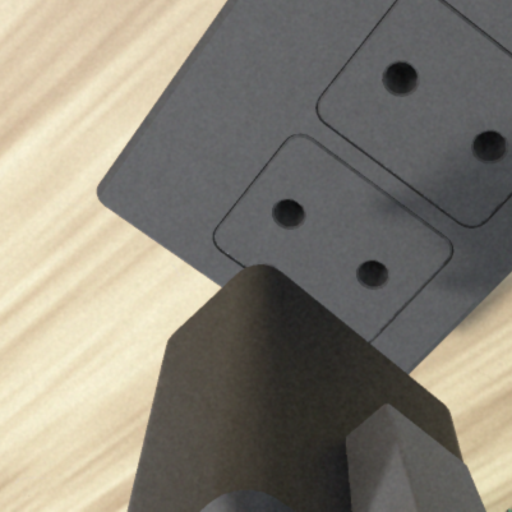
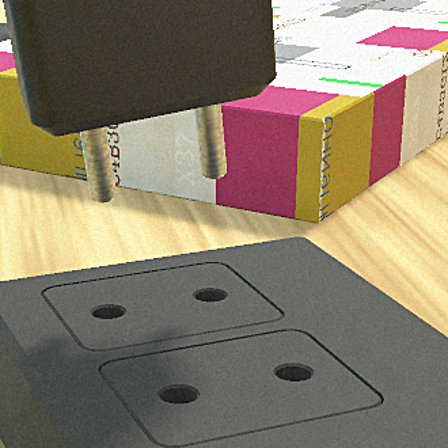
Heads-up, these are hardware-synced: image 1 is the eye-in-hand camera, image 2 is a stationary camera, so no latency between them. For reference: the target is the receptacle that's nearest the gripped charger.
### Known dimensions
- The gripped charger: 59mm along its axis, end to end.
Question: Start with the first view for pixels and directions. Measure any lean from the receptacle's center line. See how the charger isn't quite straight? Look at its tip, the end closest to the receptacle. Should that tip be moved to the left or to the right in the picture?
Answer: Right

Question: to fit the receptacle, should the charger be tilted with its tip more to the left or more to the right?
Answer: right

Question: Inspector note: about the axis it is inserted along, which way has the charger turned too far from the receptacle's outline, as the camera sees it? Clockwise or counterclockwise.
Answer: clockwise

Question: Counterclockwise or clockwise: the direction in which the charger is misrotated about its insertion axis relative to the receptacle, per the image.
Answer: clockwise

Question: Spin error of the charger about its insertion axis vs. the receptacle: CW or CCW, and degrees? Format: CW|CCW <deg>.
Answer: CW 9
